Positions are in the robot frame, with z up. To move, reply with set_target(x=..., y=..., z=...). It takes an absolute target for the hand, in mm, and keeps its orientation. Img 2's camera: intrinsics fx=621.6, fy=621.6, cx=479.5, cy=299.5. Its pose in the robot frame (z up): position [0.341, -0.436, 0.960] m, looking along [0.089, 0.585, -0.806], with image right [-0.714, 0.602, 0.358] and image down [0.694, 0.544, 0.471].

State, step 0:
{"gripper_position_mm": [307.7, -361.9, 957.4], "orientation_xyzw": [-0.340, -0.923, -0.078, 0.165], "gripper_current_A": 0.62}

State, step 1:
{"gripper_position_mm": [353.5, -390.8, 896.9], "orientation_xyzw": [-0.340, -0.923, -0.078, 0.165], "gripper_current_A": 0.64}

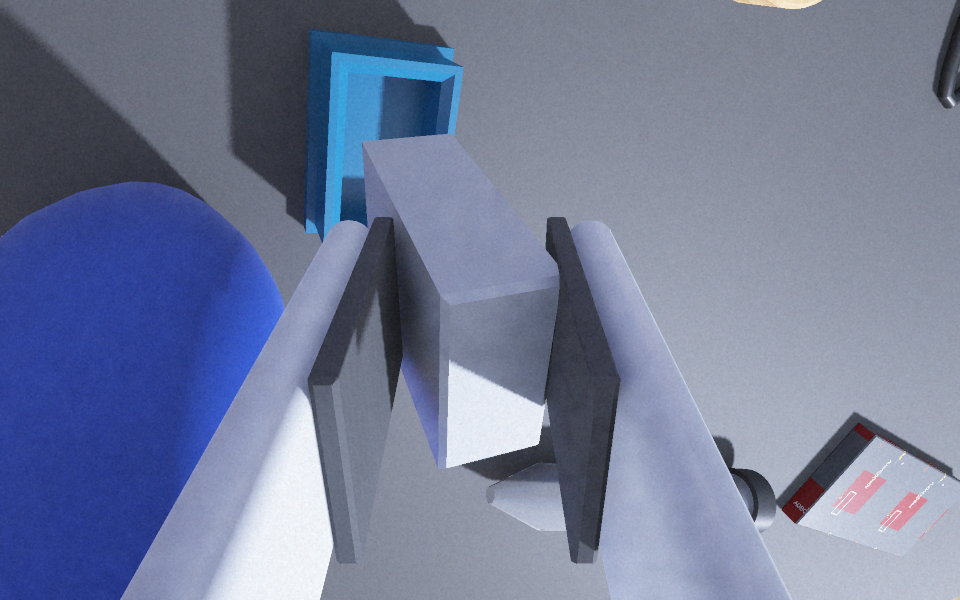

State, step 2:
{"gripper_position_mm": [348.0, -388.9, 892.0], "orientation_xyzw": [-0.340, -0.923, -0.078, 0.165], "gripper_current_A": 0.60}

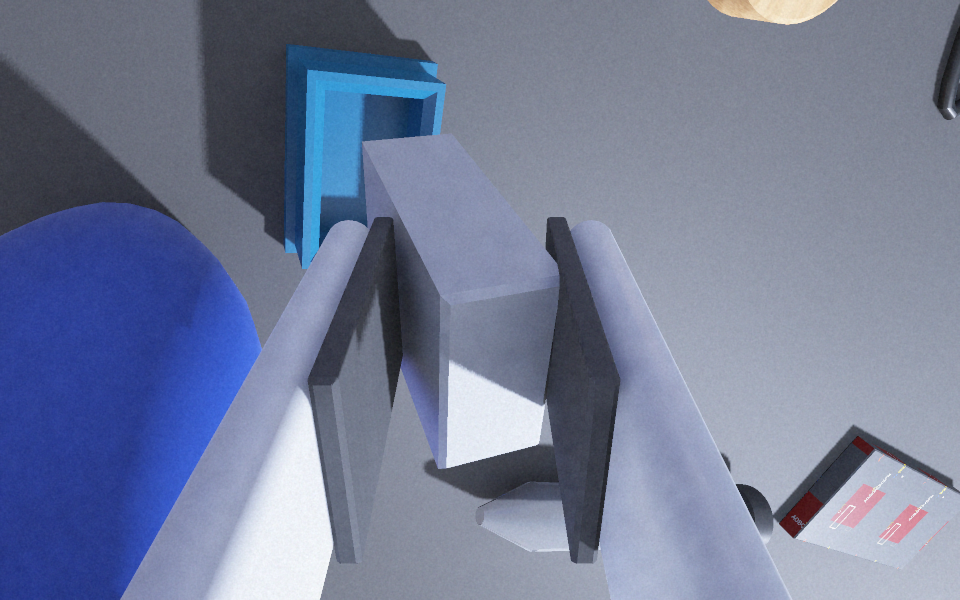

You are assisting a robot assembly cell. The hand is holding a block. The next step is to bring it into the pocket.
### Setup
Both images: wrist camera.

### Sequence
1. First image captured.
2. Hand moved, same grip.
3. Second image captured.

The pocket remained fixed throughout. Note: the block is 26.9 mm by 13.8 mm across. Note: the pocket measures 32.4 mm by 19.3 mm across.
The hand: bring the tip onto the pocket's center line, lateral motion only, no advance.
set_target(x=350.1, y=-386.8, z=892.0)
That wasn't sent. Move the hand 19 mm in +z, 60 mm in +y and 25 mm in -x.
set_target(x=323.0, y=-328.9, z=911.0)
